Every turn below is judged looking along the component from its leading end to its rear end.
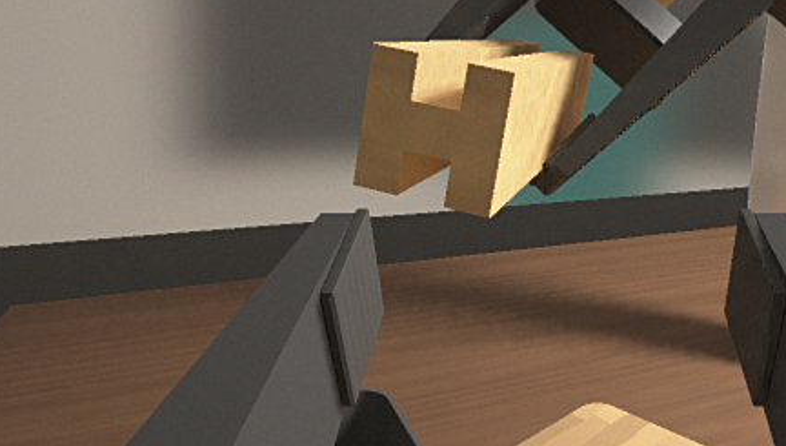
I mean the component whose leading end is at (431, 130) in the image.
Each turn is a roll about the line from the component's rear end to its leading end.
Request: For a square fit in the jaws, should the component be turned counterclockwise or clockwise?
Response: clockwise
